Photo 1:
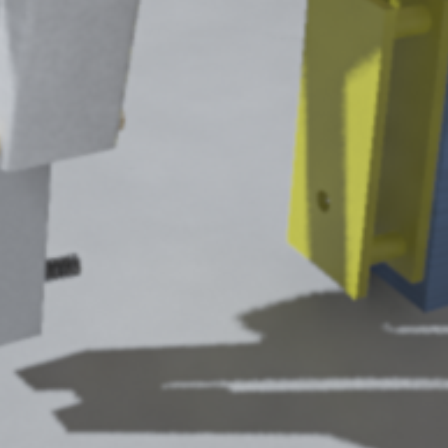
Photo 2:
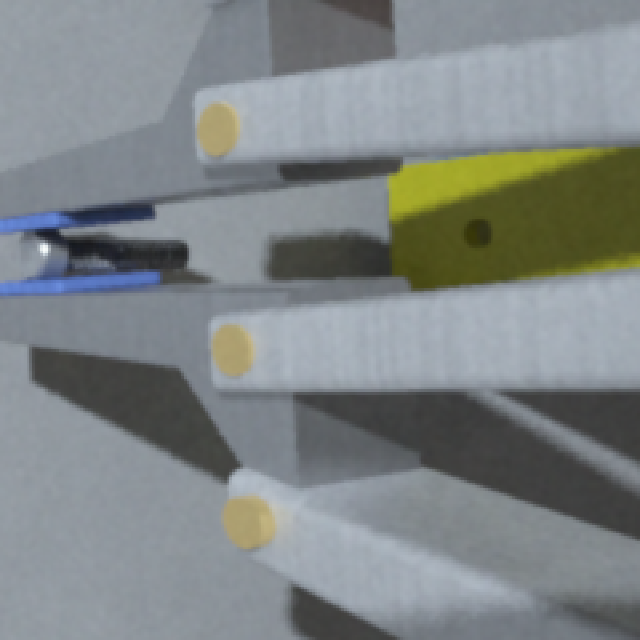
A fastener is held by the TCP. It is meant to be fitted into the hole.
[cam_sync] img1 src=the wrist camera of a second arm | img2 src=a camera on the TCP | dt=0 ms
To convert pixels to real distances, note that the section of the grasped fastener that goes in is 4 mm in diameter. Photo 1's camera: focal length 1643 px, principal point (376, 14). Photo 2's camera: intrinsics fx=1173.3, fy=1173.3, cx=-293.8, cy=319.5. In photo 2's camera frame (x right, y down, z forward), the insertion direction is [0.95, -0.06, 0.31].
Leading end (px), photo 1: (77, 264)
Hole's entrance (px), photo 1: (323, 201)
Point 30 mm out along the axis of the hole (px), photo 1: (178, 236)
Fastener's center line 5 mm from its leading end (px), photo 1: (48, 270)
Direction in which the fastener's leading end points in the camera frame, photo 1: [0.84, -0.12, 0.53]
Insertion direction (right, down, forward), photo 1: [0.81, -0.14, 0.57]
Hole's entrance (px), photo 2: (477, 233)
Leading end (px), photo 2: (179, 255)
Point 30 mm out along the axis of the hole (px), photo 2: (304, 241)
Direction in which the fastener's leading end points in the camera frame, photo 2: [0.95, -0.01, 0.31]
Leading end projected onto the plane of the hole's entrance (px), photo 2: (477, 240)
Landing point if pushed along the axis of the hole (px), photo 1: (325, 204)
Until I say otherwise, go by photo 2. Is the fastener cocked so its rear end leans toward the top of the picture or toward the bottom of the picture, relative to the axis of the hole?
Up
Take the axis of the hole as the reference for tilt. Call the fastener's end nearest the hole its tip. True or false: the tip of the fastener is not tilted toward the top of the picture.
True
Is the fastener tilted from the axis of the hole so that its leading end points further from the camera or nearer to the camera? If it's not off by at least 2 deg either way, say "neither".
neither
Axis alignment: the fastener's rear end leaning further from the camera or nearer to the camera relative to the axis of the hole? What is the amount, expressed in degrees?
0.2 deg further
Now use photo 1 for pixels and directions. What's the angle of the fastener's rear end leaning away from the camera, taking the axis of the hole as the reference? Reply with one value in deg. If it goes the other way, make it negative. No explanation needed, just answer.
2.2
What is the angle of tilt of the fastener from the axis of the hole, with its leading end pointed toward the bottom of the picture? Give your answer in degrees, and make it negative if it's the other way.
1.3
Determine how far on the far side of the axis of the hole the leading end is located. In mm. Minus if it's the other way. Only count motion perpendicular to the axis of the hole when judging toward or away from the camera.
-1
